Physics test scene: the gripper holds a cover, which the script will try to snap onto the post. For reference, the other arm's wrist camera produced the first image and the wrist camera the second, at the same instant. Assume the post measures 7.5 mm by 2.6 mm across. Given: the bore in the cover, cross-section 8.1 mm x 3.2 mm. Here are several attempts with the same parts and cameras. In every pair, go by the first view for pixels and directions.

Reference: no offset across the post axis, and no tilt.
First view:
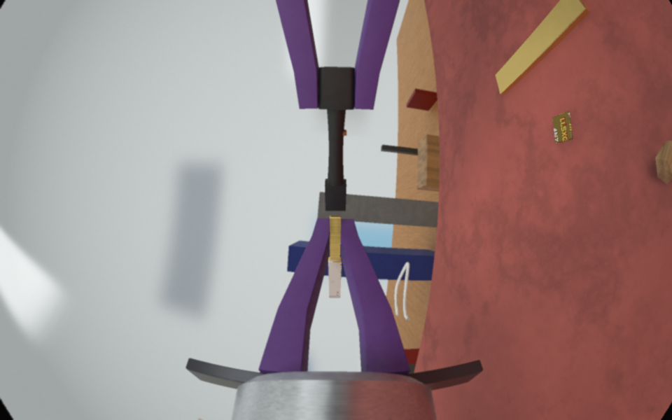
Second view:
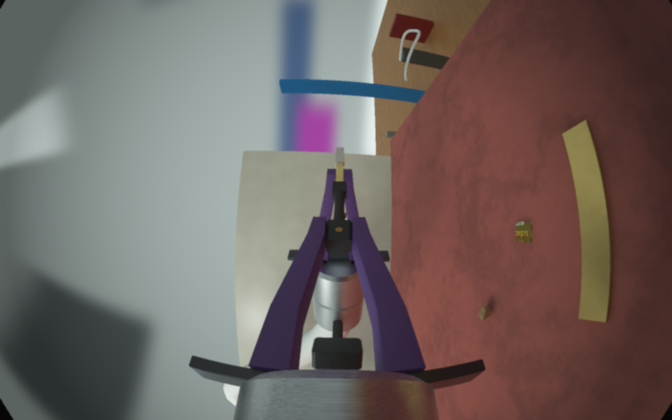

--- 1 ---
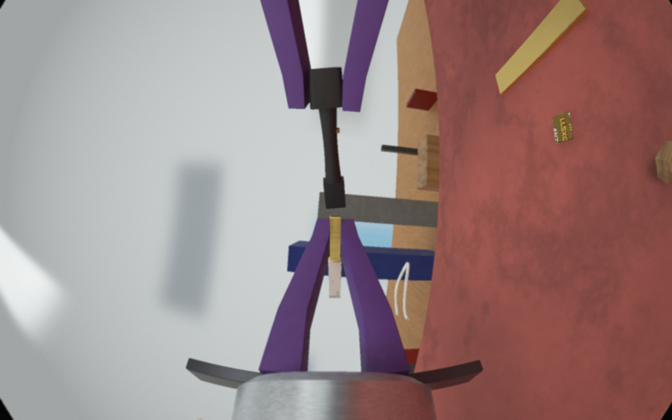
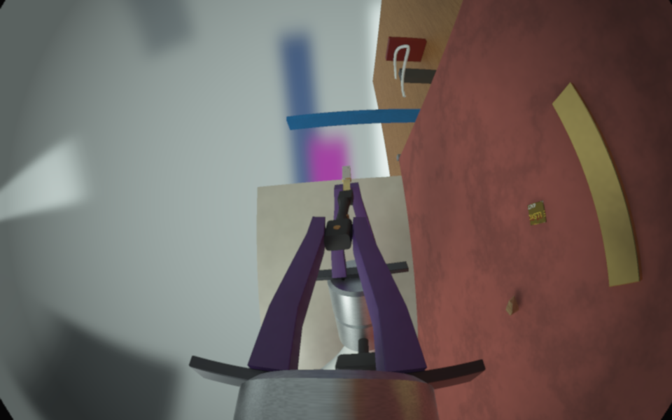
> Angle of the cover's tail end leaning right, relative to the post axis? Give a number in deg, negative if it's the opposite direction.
-4.2
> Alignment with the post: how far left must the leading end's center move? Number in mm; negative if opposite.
0.0
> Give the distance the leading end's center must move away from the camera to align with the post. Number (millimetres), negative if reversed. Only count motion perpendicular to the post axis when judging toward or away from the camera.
-3.3
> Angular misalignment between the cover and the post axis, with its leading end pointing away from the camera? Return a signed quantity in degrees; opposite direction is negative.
-1.2
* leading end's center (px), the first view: (335, 205)
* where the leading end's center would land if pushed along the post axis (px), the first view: (335, 213)
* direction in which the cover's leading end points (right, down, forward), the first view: [0.06, 0.82, 0.57]

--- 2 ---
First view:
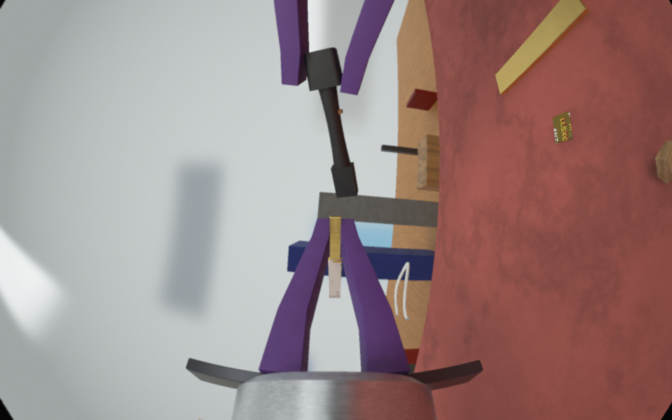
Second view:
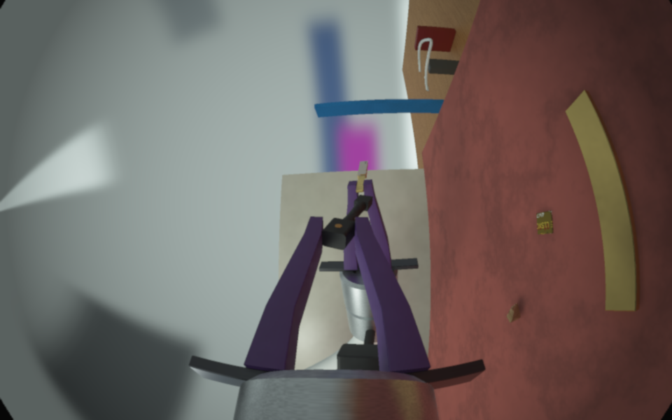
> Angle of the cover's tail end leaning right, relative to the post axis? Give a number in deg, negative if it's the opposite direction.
-11.3
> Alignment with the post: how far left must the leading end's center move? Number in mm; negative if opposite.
+7.5
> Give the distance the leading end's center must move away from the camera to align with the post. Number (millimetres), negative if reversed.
+0.3
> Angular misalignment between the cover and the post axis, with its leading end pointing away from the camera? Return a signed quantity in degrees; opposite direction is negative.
-8.4
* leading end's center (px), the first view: (347, 194)
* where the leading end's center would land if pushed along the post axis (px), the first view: (346, 217)
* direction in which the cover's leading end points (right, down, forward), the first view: [0.18, 0.88, 0.45]
